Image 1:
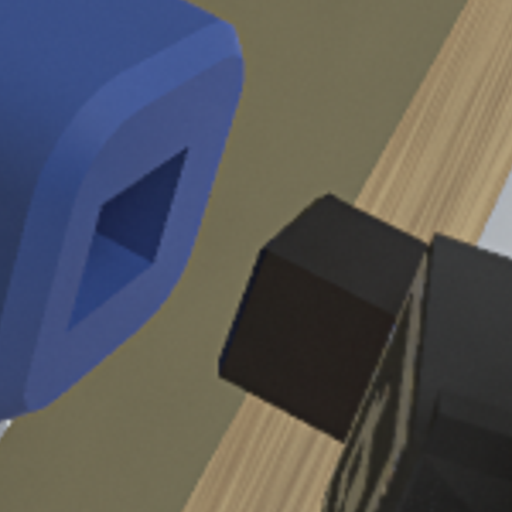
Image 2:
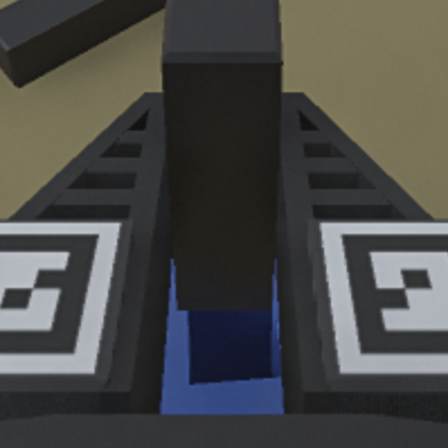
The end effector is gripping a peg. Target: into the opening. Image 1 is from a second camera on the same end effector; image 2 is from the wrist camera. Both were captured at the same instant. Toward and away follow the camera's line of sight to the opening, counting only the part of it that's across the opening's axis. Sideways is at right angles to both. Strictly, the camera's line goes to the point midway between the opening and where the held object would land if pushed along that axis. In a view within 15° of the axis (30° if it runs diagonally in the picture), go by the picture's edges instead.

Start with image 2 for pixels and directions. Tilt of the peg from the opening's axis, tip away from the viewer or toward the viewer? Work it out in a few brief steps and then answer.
If it were straight, the peg would be seen about 30° from end-on
It's seen about 33° from end-on
Its rear end leans 33 - 30 = 3° away from the viewer, so its tip points toward the viewer
Answer: Toward
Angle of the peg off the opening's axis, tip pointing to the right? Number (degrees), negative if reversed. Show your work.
Tip at (225, 271)
30 mm back along its center line: (223, 101)
If it were straight, that would be at (219, 112)
The difference has a component of 3.8 px to the right
At about 9.75 px/mm, that's 3.8 / 9.75 = 0.4 mm
Its rear end leans asin(0.4 / 30) = 1° that way, so its tip points to the left
Answer: -1
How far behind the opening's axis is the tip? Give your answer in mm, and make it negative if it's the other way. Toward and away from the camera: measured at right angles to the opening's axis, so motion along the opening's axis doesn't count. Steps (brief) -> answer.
Image 2: tip at (225, 271), opening at (232, 335)
Image 1: tip at (267, 277), opening at (129, 236)
Let g be the gap along the axis, d the offset away from image 2's camera, and s the offset to the right in image 2
s ≈ -0.7 mm
In image 2 it looks 7.1 mm out along the axis: 0.45 g + 0.89 d + 0.01 s = 7.1
In image 1 it looks 10.3 mm out along the axis: 0.94 g + 0.28 d + 0.2 s = 10.3
Solving: g = 10.3 mm, d = 2.8 mm
Answer: 2.8
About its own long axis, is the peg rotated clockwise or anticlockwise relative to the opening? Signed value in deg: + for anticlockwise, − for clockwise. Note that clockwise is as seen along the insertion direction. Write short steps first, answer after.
Across its tip, its midline runs from (184, 271) to (265, 271)
Matched to the opening, that would run from (184, 274) to (265, 268)
So it's rolled about 4° clockwise
Answer: -4
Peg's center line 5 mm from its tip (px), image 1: (326, 308)
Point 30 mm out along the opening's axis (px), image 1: (485, 431)
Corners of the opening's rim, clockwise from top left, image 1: (101, 205), (189, 145), (154, 263), (66, 332)
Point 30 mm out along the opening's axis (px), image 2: (229, 194)
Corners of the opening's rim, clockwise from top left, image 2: (186, 296), (272, 289), (282, 377), (189, 384)
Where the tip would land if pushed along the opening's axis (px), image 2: (226, 314)
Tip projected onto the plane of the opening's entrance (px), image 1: (152, 214)
